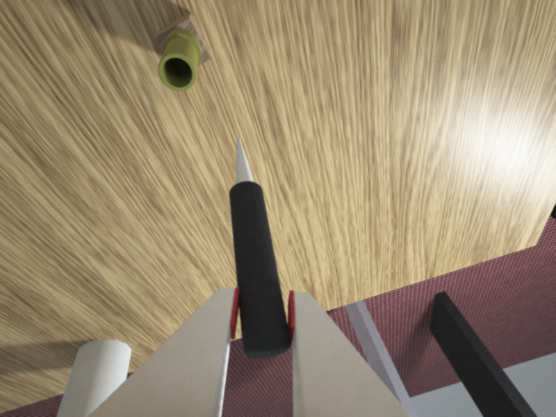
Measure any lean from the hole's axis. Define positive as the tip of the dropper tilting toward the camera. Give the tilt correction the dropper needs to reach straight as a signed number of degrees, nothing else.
-11
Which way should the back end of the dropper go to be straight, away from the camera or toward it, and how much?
Toward the camera, 11 degrees.
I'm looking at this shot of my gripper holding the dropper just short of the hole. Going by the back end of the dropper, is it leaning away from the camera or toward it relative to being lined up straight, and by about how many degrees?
Away from the camera, 11°
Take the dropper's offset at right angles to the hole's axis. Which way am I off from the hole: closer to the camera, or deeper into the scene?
Deeper into the scene.
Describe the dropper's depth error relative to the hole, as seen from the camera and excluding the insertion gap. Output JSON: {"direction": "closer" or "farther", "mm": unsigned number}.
{"direction": "farther", "mm": 29}
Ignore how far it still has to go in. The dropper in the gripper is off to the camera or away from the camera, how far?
Away from the camera, 29 mm.
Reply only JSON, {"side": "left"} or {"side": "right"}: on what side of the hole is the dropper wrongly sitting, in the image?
{"side": "right"}
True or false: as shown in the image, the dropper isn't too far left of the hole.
True
